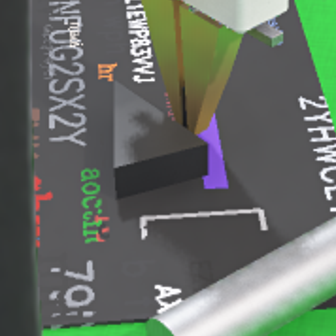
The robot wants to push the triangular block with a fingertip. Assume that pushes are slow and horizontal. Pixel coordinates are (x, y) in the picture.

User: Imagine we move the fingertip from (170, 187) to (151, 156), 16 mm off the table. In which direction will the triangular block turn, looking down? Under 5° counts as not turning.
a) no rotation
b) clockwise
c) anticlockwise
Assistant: a
